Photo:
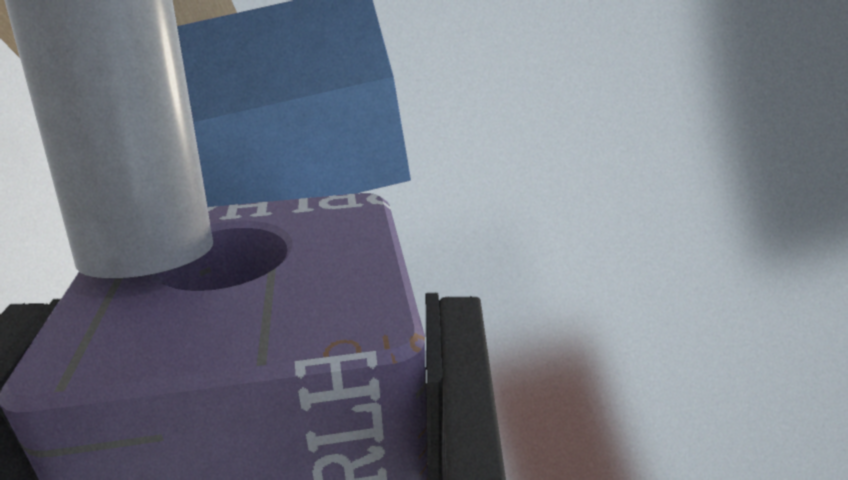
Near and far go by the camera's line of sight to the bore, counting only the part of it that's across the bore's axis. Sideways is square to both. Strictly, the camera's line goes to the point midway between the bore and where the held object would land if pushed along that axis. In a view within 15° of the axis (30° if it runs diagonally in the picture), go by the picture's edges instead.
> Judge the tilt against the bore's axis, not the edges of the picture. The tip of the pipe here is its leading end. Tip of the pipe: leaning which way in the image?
Left
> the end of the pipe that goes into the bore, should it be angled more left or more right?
right
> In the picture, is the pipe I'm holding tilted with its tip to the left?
Yes
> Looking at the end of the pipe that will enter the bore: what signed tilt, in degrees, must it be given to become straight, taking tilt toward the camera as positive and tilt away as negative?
-7.4°
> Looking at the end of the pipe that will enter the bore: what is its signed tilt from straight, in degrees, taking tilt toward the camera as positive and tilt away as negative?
7.4°
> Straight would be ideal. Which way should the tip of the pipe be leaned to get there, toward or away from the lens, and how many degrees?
Away from the lens, 7.4°
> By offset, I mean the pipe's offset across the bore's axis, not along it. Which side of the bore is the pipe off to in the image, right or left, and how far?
Left, 10.3 mm
